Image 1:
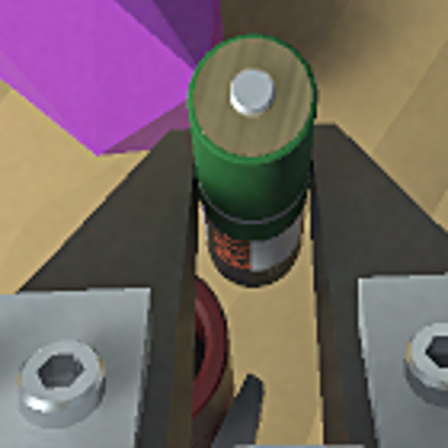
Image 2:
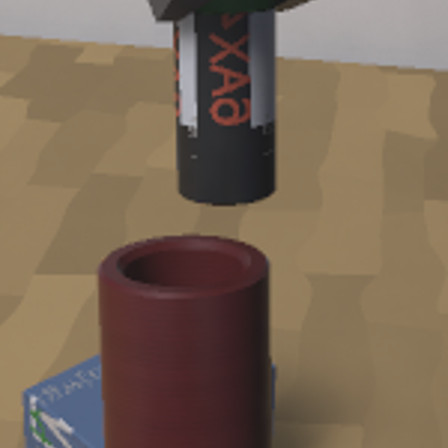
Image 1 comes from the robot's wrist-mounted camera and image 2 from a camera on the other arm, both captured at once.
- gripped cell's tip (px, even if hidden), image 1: (254, 235)
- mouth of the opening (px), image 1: (152, 345)
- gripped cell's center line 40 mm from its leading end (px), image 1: (253, 112)
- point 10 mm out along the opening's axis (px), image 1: (145, 326)
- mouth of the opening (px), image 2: (184, 261)
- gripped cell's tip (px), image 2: (227, 192)
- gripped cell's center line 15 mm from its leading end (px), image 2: (225, 52)
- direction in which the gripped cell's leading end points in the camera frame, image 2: [0.01, 0.98, 0.20]
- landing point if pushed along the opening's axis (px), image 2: (227, 214)
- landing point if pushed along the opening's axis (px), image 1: (254, 241)
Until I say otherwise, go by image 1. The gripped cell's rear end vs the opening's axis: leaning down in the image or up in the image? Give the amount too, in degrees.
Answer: 0°
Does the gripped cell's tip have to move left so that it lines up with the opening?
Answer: yes
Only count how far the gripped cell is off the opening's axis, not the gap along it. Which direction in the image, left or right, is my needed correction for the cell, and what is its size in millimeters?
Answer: Left, 10 mm
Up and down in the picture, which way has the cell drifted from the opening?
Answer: Up
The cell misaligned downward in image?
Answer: No
